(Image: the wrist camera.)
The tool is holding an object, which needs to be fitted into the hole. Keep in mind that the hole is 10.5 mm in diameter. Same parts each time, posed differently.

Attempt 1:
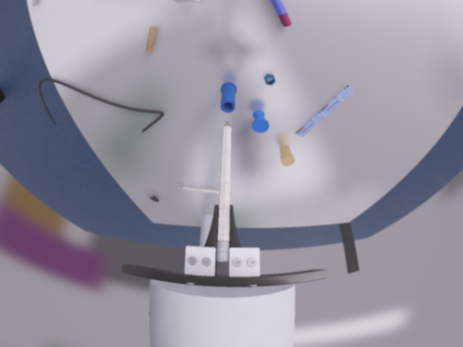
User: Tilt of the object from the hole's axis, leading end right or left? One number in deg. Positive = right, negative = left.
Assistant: 0
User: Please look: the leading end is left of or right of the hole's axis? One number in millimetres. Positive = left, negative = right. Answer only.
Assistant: 0.0
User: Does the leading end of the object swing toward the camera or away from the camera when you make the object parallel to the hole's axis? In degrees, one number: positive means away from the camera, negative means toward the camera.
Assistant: 0
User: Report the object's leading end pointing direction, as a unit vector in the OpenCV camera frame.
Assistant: [0.01, -0.82, 0.58]

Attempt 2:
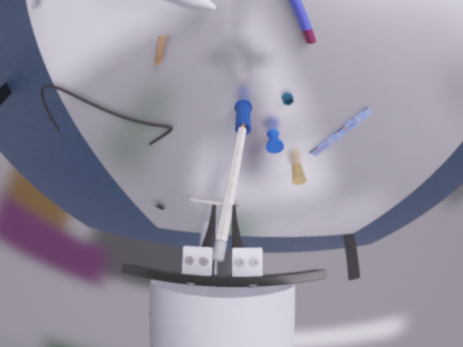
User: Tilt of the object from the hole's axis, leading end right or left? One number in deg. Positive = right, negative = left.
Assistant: 6
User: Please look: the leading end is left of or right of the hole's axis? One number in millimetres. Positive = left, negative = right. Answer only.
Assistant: -0.4
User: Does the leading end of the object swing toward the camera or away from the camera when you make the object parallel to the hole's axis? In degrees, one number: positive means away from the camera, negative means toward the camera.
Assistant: 0
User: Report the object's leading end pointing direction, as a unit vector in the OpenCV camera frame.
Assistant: [0.16, -0.80, 0.57]

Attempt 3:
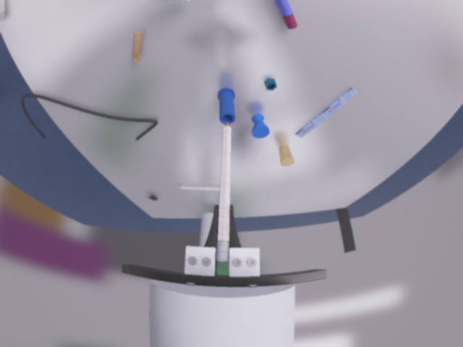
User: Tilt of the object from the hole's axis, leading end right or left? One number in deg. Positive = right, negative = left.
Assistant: 3
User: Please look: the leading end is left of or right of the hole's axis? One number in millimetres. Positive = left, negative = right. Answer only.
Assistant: 0.2
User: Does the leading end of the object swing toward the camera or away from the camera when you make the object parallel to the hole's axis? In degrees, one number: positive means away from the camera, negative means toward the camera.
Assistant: -6
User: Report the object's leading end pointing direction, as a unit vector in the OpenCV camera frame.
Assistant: [0.01, -0.82, 0.58]

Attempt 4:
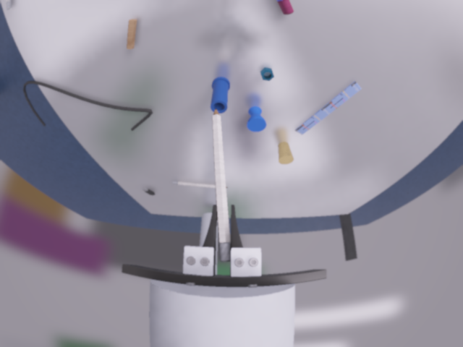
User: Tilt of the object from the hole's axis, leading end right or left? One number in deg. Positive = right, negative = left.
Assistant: -6
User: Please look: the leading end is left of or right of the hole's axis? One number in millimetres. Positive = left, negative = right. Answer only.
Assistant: 2.7
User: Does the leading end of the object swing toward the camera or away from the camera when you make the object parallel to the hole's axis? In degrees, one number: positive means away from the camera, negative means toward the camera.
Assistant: 5
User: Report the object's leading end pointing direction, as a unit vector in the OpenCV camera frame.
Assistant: [-0.08, -0.91, 0.41]

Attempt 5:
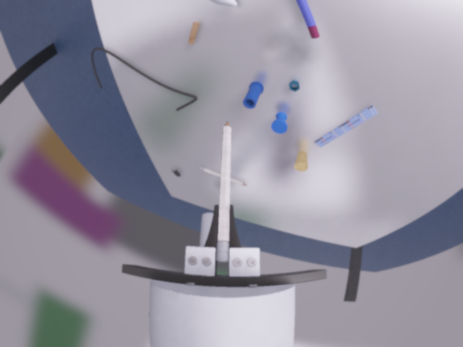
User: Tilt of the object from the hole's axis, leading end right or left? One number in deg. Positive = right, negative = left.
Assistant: -16
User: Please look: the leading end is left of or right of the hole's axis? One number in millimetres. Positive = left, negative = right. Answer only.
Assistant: 12.3
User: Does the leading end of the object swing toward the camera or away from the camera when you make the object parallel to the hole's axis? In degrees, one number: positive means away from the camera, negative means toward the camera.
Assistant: -8
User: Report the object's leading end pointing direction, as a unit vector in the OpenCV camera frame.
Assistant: [0.01, -0.82, 0.58]

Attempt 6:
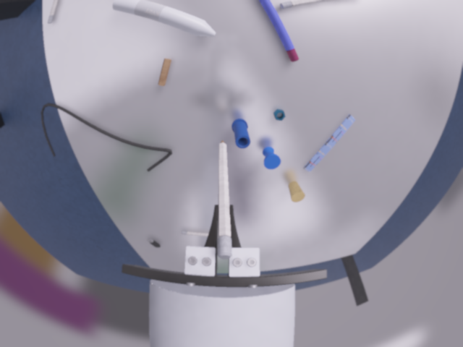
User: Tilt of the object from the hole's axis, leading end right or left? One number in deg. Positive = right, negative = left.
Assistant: 0
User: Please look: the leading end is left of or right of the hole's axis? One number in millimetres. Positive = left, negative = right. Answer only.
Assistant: 21.2
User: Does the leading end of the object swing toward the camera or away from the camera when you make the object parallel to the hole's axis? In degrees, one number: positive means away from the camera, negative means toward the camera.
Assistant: 0
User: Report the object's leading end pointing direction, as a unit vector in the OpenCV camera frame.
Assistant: [-0.04, -0.64, 0.77]
